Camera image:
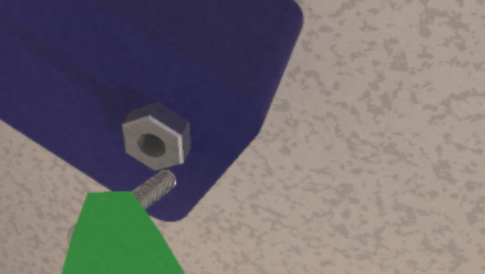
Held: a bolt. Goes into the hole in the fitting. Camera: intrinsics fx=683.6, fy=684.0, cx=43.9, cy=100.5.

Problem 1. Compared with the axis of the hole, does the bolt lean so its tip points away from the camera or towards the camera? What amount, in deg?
away, 16.8°
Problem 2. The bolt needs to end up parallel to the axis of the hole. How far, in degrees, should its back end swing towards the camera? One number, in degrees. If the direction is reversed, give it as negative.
-16.8
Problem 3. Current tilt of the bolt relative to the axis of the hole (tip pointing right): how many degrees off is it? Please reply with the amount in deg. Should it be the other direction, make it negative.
13.5
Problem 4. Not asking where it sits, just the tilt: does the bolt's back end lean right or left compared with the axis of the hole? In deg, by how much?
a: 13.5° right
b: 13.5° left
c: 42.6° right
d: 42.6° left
b
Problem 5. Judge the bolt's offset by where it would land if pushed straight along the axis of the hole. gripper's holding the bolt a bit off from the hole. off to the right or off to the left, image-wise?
to the right
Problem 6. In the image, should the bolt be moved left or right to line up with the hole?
Left
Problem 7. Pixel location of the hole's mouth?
[151, 145]
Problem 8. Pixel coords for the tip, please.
[166, 179]
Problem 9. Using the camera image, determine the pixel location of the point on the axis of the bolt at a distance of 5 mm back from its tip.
[151, 190]
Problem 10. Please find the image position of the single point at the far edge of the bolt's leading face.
[162, 186]
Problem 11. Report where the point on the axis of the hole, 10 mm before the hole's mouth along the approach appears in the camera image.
[126, 189]
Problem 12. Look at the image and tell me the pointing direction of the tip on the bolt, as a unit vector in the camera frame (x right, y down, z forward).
[0.57, -0.24, 0.79]
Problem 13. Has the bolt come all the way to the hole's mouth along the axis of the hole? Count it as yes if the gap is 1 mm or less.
no
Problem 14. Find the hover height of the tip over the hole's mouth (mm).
5.0 mm
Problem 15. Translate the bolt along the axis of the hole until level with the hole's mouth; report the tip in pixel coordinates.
[178, 157]
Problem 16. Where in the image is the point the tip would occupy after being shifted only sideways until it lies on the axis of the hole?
[139, 166]
